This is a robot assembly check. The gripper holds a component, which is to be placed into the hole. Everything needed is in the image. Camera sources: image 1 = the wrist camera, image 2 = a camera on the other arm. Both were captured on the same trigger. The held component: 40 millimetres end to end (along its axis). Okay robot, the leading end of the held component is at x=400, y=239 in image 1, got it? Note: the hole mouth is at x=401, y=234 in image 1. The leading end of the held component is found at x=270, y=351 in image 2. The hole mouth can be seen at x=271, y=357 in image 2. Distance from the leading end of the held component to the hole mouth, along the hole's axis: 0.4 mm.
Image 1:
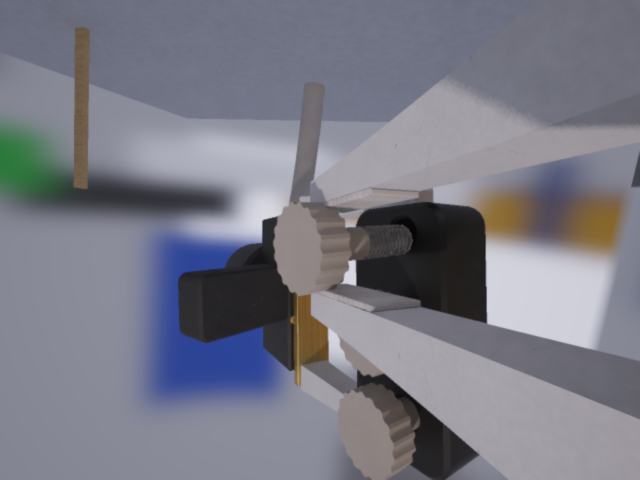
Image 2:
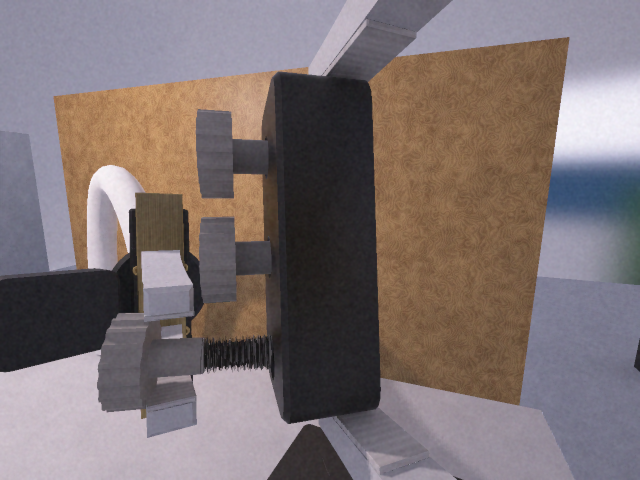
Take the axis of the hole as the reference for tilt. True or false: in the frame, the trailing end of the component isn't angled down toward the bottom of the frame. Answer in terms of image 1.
False
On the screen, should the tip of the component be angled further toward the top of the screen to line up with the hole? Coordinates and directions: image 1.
No
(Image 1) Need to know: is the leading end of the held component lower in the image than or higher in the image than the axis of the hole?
Lower
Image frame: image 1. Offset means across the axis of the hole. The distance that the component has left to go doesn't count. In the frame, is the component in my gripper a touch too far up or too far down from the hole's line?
down
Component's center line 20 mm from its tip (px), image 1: x=354, y=243
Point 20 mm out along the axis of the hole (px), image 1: x=355, y=233
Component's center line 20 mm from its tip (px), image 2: x=197, y=355
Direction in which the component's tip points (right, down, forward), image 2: [0.97, 0.03, 0.25]
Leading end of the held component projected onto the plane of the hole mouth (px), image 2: x=271, y=351
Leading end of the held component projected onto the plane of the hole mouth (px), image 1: x=401, y=239
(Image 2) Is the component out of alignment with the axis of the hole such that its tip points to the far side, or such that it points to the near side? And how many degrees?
1° to the far side
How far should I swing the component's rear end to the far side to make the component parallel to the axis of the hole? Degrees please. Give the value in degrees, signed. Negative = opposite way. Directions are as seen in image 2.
1
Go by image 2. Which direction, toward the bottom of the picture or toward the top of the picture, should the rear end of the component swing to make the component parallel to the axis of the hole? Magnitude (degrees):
3° down
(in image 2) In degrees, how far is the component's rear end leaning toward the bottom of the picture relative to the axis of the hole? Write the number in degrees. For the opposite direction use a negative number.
-3
